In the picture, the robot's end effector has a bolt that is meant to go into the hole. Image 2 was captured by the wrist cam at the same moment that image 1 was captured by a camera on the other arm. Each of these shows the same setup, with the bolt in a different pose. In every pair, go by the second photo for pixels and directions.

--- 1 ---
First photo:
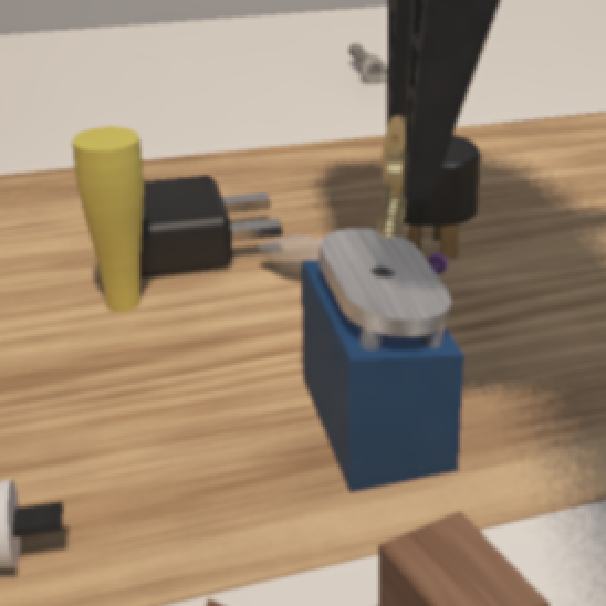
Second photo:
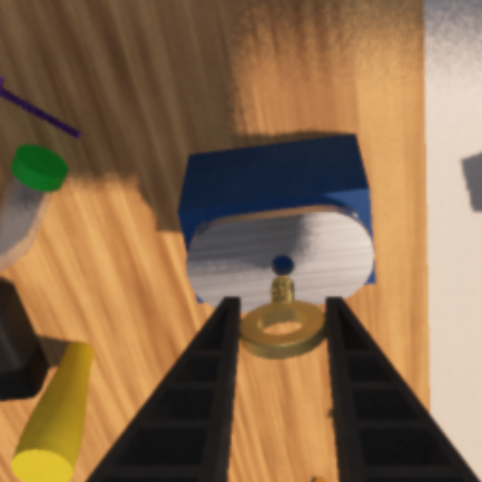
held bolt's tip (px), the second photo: (282, 285)
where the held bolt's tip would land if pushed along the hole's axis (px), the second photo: (282, 265)

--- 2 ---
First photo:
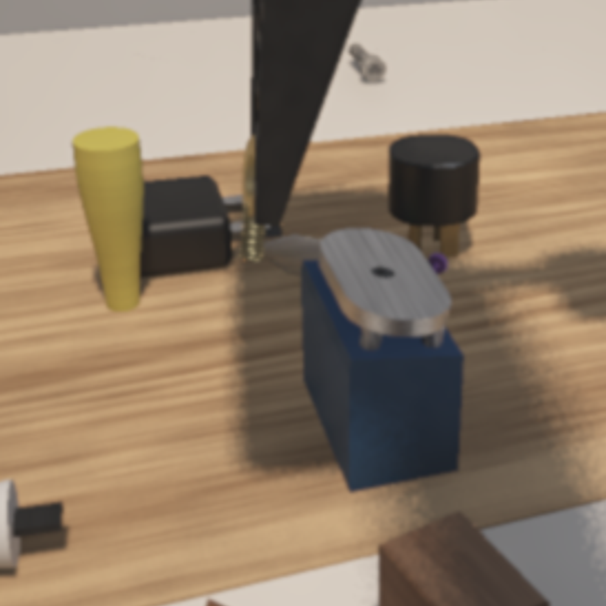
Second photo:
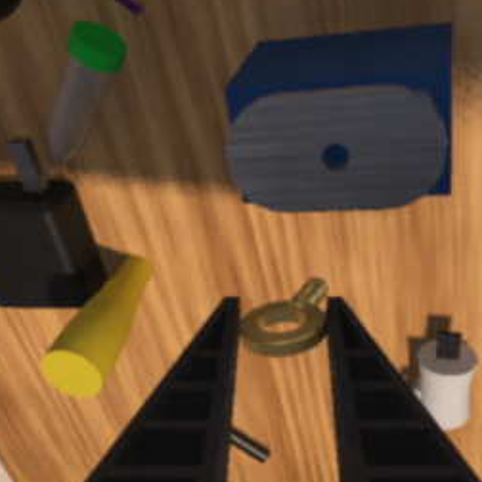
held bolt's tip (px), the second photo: (318, 287)
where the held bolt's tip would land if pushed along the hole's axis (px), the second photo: (318, 285)

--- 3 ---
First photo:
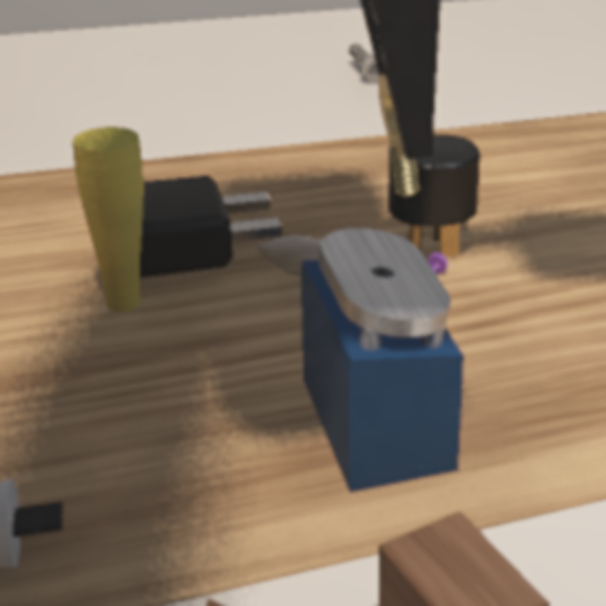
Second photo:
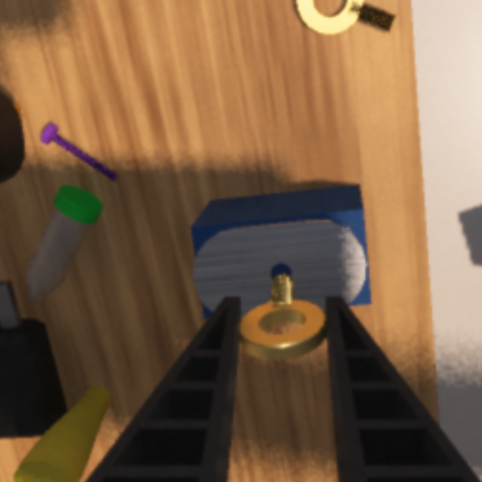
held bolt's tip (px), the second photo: (282, 284)
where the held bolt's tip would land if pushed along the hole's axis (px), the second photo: (290, 266)

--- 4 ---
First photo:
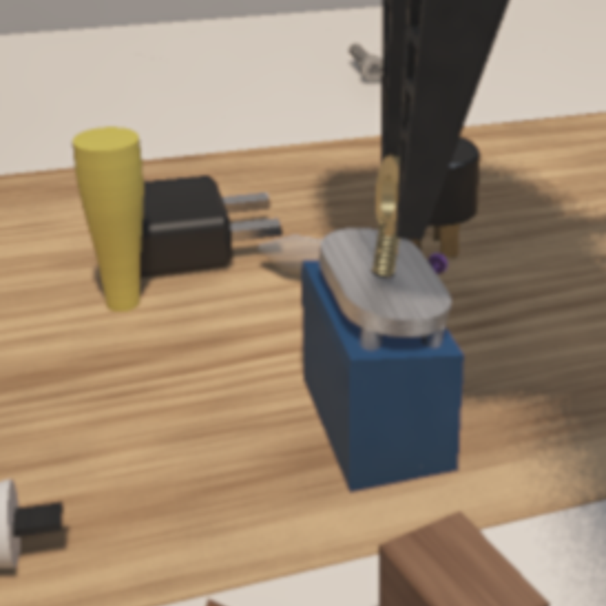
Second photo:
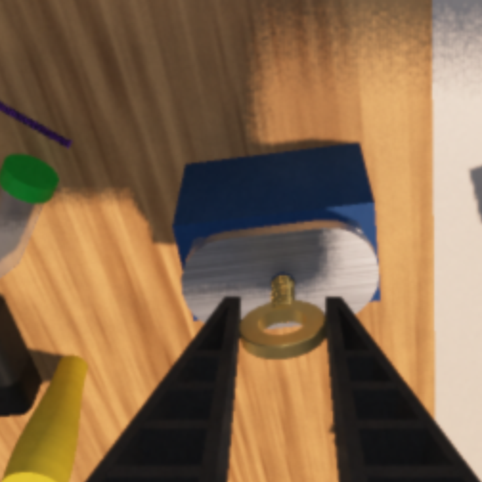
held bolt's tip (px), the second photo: (282, 284)
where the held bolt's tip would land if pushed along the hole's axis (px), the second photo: (282, 283)
